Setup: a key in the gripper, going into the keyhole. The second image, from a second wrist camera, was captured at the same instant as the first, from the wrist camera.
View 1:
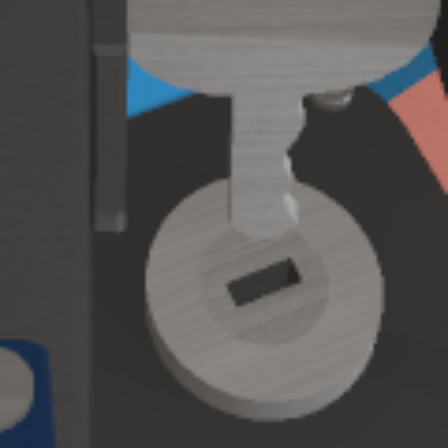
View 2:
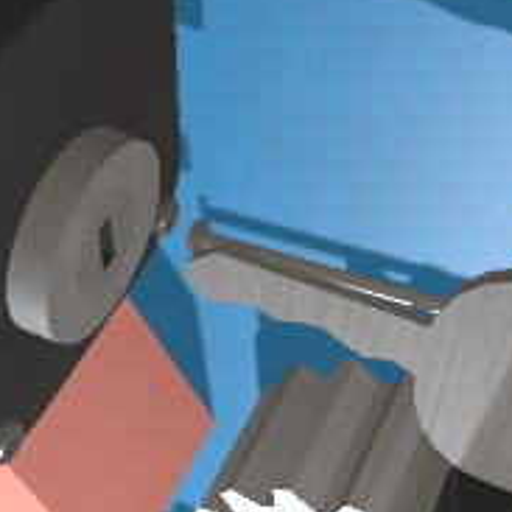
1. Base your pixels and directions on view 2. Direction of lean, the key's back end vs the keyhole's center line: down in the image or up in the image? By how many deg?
up, 2 deg

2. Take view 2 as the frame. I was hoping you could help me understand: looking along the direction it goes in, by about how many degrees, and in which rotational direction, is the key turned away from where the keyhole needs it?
22° clockwise

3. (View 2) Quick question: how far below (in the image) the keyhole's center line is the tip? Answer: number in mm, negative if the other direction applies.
-1.0

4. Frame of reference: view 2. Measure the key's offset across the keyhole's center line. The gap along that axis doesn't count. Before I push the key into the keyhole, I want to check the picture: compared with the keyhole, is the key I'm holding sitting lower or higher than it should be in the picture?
higher

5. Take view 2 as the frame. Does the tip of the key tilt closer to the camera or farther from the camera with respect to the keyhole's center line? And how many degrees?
farther, 1 deg
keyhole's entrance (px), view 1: [264, 282]
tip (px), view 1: [264, 229]
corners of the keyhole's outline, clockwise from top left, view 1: [225, 283], [290, 257], [303, 281], [237, 308]
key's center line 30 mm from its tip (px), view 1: [274, 56]
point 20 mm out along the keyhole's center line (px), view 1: [277, 183]
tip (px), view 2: [189, 265]
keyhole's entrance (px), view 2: [107, 243]
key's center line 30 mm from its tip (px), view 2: [455, 359]
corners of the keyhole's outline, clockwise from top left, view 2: [111, 212], [115, 254], [103, 272], [97, 230]
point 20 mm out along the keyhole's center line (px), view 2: [278, 309]
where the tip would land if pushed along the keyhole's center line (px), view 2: [112, 235]
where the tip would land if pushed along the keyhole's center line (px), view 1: [258, 272]

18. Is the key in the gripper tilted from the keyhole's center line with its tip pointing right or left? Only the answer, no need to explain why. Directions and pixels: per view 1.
right

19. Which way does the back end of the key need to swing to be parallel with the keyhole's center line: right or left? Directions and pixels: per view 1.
right
